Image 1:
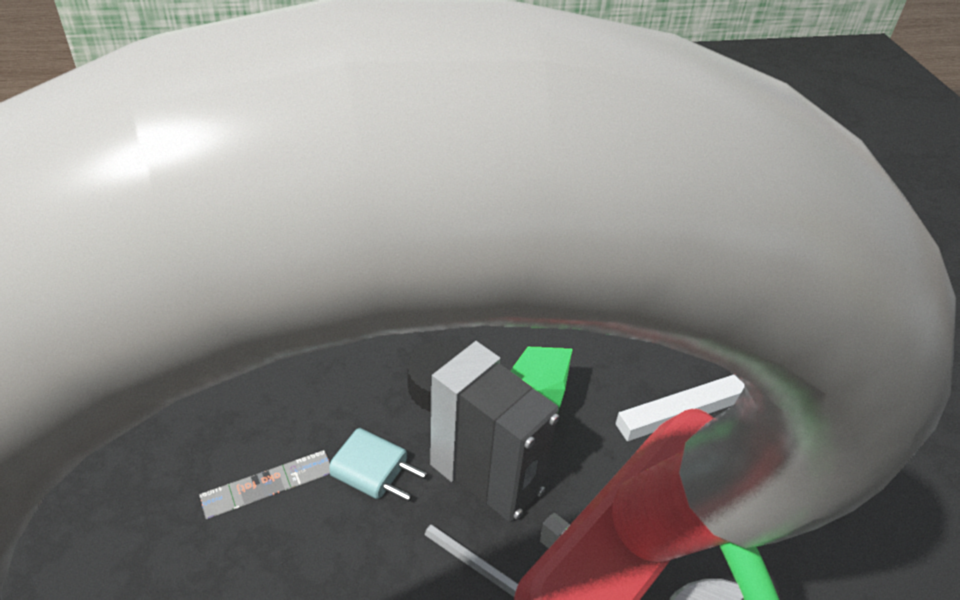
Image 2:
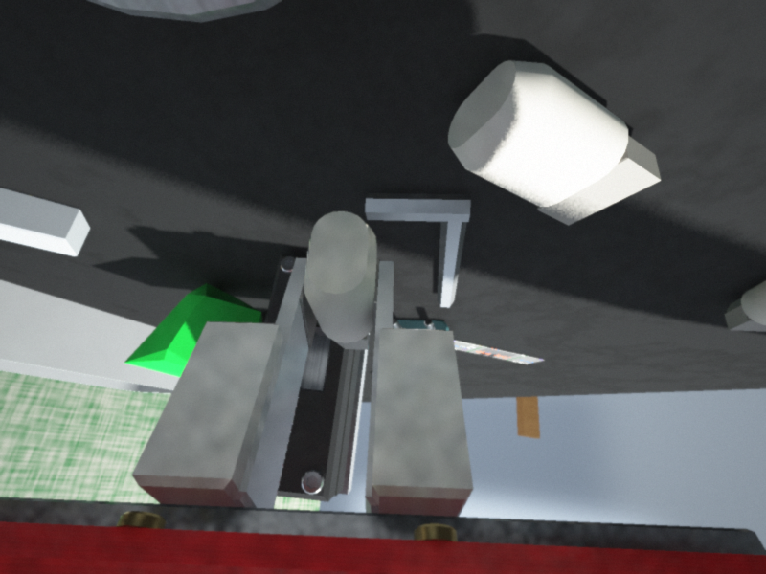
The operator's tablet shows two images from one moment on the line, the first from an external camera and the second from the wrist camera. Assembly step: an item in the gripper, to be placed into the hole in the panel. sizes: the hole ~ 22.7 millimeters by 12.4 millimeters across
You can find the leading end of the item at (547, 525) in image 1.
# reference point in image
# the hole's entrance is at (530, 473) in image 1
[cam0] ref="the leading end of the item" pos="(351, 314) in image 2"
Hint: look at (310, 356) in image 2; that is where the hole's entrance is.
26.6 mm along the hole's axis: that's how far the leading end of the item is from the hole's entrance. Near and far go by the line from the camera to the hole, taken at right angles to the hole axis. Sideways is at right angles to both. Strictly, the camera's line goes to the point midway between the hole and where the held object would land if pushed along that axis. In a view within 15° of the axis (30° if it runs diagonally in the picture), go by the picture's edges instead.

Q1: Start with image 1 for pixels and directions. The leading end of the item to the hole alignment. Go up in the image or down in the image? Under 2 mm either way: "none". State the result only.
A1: Up
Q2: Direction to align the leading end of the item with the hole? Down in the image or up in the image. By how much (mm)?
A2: Up, 18.1 mm
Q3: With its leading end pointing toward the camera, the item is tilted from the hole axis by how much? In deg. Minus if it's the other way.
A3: 0
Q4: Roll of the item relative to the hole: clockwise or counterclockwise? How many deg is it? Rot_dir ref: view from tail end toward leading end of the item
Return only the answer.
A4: Counterclockwise, 4°
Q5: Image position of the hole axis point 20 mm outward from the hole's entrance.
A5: (556, 493)
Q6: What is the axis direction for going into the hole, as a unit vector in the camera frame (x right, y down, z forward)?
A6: [-0.74, -0.49, 0.47]
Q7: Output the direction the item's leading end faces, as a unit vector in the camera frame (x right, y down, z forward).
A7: [-0.73, -0.50, 0.47]
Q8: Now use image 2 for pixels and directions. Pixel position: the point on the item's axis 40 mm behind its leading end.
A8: (338, 251)
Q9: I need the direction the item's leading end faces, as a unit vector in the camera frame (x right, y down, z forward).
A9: [-0.01, 0.39, 0.92]
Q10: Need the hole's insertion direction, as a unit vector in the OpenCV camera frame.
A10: [0.00, 0.39, 0.92]
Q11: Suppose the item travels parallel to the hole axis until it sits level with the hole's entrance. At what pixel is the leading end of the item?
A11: (356, 337)
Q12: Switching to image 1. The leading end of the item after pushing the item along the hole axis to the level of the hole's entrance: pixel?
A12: (512, 497)
